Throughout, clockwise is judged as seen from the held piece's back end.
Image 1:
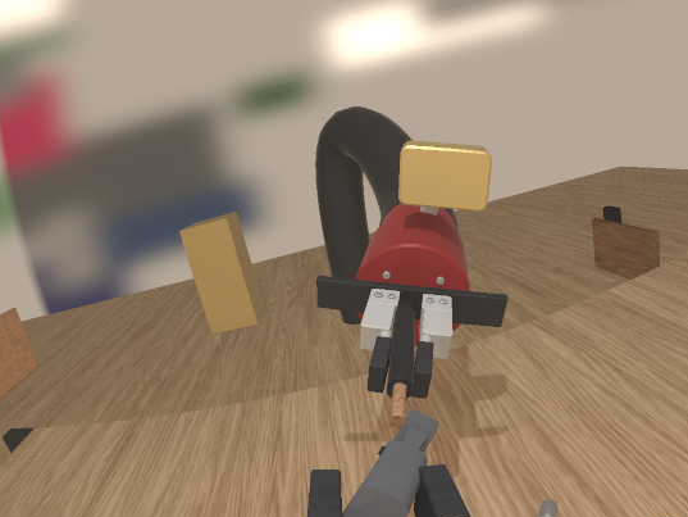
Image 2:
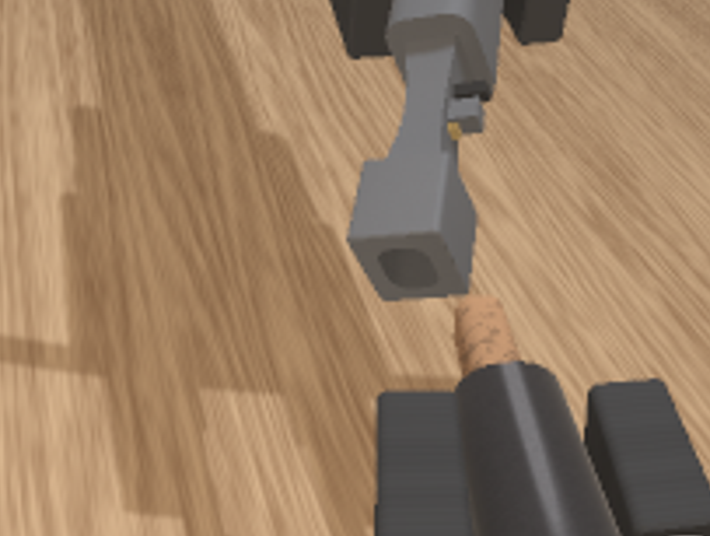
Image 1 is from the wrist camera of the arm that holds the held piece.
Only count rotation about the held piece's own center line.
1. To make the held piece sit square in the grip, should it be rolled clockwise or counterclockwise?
Counterclockwise
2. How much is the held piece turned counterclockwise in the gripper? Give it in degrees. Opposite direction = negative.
-26
